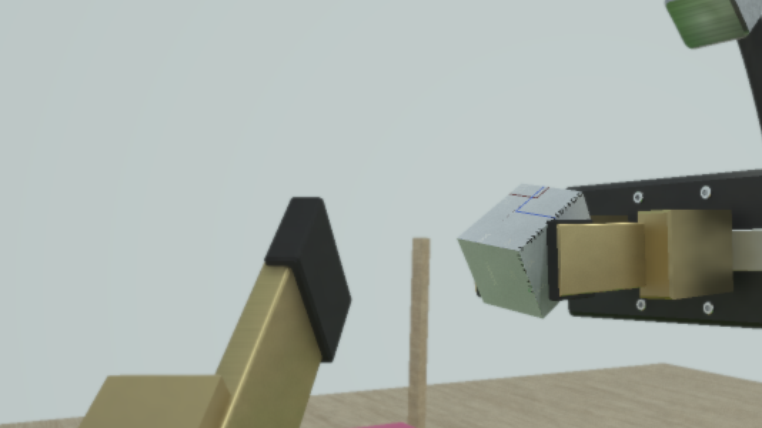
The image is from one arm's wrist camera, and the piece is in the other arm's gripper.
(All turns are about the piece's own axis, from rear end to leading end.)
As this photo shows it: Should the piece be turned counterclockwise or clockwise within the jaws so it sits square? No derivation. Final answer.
Counterclockwise
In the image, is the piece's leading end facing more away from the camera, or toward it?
Toward
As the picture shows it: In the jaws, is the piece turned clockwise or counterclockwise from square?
Clockwise
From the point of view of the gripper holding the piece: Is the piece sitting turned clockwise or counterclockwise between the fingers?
Counterclockwise
